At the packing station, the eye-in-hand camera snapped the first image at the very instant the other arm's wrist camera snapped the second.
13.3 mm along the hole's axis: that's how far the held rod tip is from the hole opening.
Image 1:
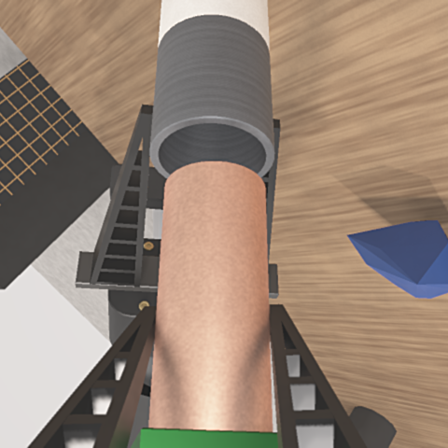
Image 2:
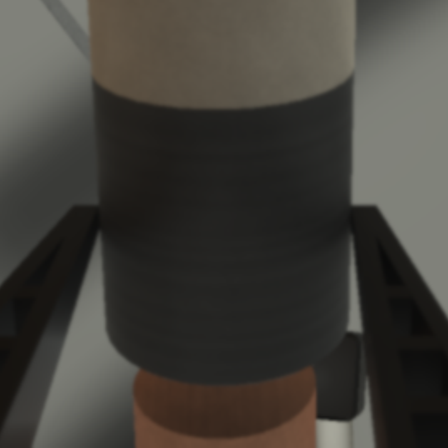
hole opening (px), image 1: (212, 157)
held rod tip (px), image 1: (215, 190)
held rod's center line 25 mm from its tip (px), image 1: (214, 263)
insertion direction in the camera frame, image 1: [-0.03, -0.86, 0.50]
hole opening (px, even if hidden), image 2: (228, 316)
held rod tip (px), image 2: (224, 381)
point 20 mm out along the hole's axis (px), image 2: (229, 420)
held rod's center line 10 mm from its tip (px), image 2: (225, 432)
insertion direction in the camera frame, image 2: [0.00, -0.96, -0.29]
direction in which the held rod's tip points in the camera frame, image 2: [0.00, -0.96, -0.29]
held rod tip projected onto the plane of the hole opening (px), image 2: (223, 311)
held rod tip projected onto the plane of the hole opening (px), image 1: (215, 155)

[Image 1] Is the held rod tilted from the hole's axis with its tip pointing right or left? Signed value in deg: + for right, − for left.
0.3

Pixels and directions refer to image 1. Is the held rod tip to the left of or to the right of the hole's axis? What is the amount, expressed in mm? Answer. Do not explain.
1.0 mm right

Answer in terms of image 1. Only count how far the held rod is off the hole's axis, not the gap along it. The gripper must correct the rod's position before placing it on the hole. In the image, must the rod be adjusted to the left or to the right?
To the left

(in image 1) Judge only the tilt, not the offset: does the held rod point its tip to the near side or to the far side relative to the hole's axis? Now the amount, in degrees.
0.3° to the near side
